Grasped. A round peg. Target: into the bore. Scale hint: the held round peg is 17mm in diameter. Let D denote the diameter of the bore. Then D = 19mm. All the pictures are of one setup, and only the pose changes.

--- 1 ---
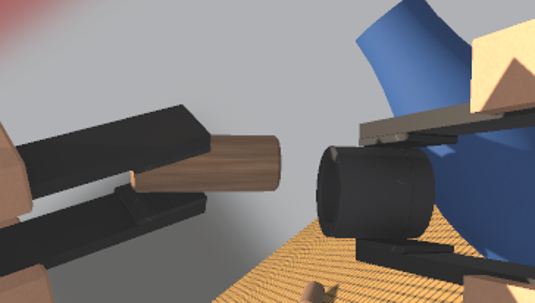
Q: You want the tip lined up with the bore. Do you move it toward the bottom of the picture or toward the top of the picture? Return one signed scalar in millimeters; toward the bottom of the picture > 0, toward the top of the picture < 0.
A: 8.0
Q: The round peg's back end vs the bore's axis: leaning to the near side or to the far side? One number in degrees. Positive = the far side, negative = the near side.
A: 1.5
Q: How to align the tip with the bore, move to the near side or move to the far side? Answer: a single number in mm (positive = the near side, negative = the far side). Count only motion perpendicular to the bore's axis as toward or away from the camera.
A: 11.5

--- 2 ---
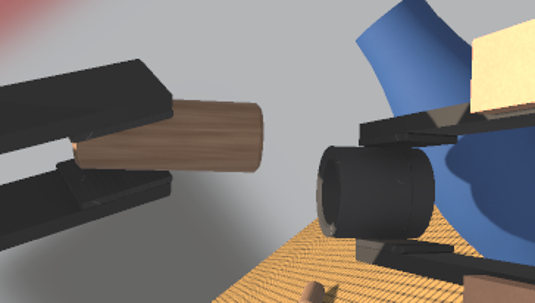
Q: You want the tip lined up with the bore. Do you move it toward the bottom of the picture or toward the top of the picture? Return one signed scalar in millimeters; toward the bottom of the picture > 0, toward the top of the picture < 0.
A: 13.7
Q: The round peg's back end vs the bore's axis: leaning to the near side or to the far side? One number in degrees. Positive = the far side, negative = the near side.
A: 0.0
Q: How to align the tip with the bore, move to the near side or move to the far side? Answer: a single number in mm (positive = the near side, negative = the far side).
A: -19.4
